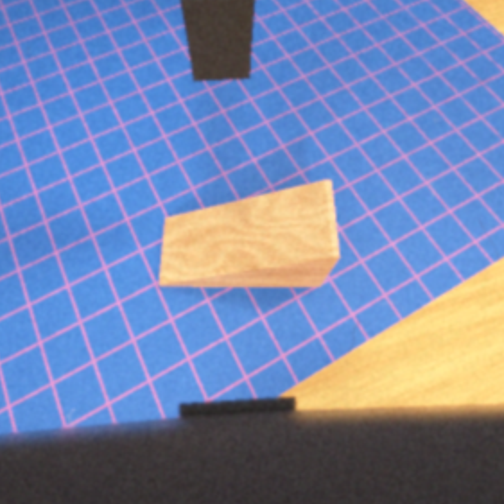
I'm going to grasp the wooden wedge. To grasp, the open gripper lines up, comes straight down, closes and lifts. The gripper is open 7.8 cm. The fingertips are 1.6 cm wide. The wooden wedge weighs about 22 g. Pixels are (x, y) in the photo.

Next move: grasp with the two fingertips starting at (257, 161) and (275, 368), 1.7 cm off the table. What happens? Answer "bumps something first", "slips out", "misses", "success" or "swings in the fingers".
success
